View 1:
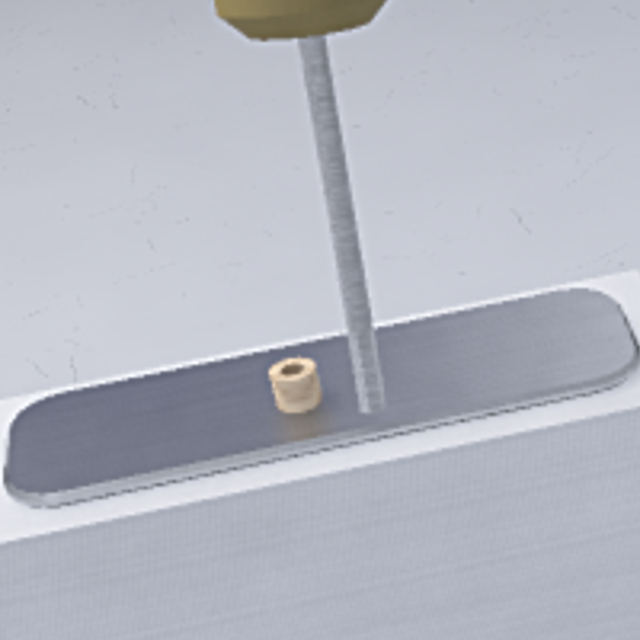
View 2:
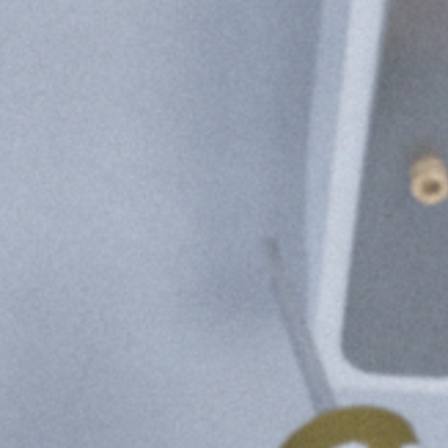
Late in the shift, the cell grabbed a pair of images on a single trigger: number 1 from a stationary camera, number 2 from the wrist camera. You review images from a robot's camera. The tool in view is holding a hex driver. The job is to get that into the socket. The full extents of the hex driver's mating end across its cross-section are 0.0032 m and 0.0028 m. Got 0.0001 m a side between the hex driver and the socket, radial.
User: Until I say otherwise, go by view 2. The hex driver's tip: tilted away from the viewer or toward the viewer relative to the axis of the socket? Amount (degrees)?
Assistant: Toward, 5 deg
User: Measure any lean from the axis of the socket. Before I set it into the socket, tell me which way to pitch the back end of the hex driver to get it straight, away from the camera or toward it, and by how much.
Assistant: Toward the camera by 5°
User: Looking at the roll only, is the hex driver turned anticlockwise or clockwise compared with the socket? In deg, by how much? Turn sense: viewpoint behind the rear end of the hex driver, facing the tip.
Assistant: Can't tell exactly from this view: somewhere between 4 deg clockwise and 29 deg anticlockwise. A closer look or another angle would help.
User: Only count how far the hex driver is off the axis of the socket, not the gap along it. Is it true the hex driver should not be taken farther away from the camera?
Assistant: Yes
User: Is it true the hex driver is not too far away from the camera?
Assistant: No
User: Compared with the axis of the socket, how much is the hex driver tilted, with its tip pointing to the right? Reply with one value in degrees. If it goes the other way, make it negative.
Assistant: -13
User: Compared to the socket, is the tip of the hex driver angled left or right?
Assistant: Left.
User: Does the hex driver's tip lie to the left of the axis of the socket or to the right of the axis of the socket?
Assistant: Left
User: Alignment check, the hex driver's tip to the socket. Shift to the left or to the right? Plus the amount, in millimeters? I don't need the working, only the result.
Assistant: Right, 27.3 mm
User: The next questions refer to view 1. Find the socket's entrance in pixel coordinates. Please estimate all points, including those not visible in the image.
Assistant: [292, 369]
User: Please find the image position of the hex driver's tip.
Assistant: [373, 410]
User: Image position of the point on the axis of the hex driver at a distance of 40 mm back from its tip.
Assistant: [318, 77]
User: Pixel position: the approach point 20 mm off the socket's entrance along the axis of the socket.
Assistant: [259, 233]
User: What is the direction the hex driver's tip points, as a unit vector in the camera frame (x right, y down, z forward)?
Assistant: [0.11, 0.93, 0.35]
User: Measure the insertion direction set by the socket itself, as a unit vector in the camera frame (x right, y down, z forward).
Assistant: [0.11, 0.82, 0.56]
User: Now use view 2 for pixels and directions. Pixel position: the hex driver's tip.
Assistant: [267, 245]
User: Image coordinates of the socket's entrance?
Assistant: [431, 187]
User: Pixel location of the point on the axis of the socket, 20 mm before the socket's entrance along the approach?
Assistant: [443, 254]
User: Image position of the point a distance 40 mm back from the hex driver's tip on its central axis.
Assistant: [328, 415]
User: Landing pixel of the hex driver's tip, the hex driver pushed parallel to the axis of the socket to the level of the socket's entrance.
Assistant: [267, 224]
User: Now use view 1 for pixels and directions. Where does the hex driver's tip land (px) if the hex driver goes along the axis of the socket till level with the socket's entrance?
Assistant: [383, 455]
